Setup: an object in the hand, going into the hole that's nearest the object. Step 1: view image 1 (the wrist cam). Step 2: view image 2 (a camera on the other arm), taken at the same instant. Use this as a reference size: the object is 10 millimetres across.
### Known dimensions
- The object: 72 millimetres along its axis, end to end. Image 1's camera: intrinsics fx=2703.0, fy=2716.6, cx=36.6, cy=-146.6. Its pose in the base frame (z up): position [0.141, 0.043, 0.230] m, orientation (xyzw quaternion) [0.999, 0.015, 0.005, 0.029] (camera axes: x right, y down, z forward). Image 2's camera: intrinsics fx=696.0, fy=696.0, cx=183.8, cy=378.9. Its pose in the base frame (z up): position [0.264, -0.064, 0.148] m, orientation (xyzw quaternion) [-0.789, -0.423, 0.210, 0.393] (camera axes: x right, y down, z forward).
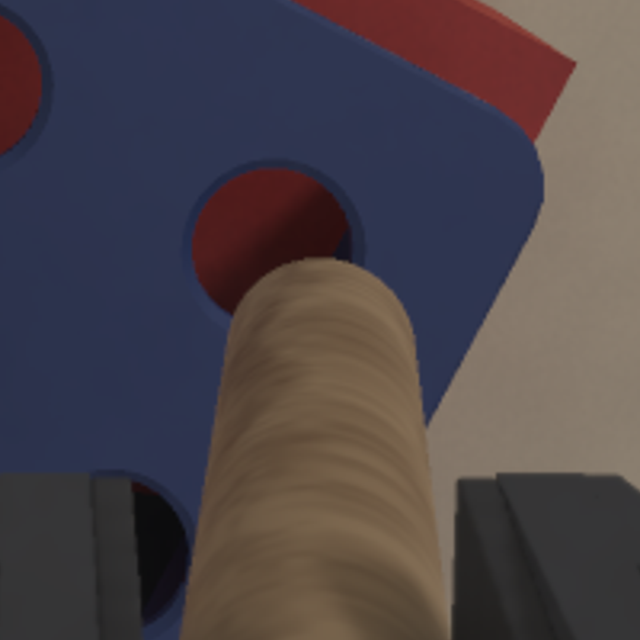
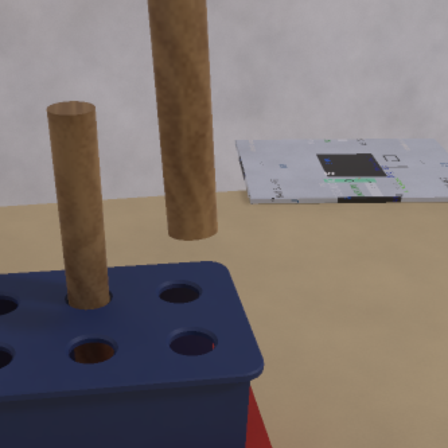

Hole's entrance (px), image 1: (273, 250)
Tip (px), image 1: (321, 351)
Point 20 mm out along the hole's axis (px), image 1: (308, 325)
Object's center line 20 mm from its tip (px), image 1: (318, 460)
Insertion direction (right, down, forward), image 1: [-0.01, -0.06, 1.00]
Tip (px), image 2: (193, 231)
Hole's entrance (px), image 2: (191, 340)
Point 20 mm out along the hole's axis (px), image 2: (192, 259)
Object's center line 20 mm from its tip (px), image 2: (185, 127)
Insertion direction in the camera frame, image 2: [0.00, 0.80, 0.60]
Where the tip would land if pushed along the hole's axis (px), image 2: (192, 340)
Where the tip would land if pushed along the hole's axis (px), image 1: (273, 250)

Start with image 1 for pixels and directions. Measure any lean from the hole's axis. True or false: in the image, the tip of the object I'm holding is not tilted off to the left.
True

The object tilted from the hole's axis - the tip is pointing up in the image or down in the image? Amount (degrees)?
0.5 degrees up

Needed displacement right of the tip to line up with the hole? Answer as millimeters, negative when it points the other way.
0.0
